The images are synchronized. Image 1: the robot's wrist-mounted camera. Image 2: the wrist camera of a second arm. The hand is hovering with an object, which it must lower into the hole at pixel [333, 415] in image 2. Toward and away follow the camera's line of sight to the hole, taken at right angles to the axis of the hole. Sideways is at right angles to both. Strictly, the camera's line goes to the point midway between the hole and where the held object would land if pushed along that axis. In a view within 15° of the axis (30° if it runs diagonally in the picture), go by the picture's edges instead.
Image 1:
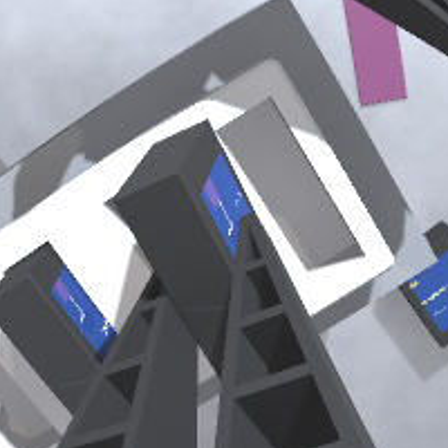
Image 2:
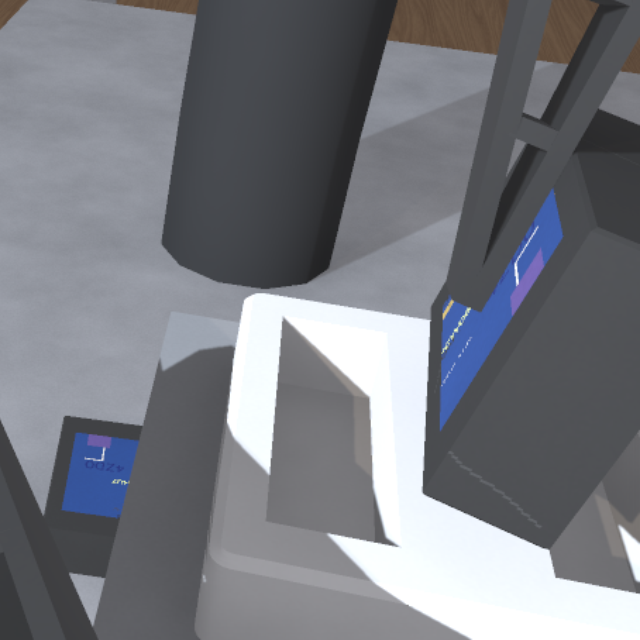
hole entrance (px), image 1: (293, 195)
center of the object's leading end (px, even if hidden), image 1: (226, 218)
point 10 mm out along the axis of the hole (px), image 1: (298, 203)
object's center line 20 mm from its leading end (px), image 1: (216, 250)
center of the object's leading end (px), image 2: (479, 412)
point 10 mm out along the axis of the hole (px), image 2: (346, 364)
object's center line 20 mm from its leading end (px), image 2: (551, 303)
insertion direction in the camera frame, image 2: [-0.06, 0.85, 0.53]
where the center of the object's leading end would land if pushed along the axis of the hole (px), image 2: (461, 467)
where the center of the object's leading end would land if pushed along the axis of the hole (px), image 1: (224, 208)

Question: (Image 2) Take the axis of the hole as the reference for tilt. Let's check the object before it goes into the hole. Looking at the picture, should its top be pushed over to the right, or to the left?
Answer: Left

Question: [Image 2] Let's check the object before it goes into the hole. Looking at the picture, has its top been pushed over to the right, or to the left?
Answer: Right

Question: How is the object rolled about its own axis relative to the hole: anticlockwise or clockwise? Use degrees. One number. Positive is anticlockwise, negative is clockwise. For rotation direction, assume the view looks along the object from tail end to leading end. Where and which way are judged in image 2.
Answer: -6.1

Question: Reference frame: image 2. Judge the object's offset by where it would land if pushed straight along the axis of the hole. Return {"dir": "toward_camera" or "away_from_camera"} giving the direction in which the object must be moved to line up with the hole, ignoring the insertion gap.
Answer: {"dir": "away_from_camera"}

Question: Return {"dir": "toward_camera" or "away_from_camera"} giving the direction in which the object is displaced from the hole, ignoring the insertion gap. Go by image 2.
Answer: {"dir": "toward_camera"}

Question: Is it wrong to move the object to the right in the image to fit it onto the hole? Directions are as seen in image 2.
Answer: Yes

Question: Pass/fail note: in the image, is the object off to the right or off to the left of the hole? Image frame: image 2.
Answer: Off to the right
